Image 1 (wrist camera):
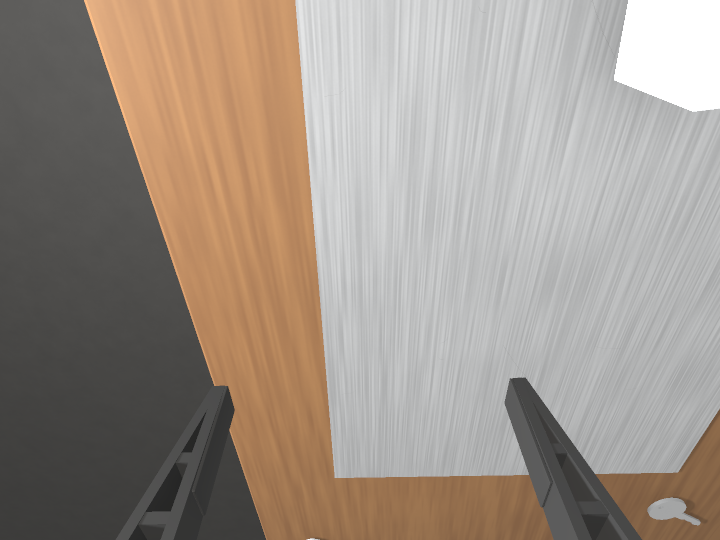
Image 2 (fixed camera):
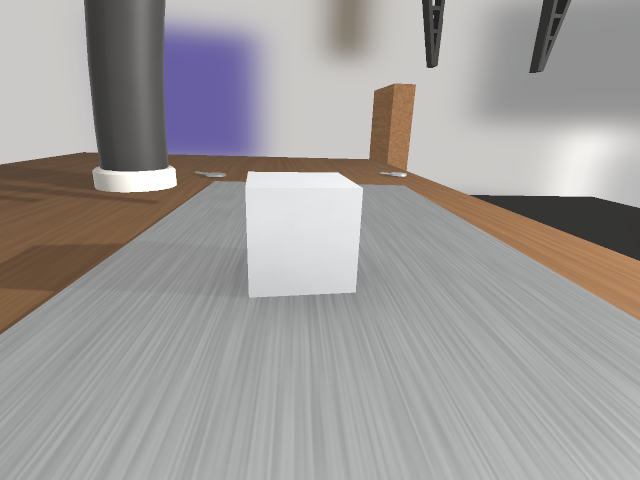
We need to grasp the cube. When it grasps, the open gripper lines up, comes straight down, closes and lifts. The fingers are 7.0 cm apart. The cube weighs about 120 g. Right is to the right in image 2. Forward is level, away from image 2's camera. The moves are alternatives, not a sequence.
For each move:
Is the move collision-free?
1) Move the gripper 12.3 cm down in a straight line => No
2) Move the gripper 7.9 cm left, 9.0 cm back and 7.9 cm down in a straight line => No
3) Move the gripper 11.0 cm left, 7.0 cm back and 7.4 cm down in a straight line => No
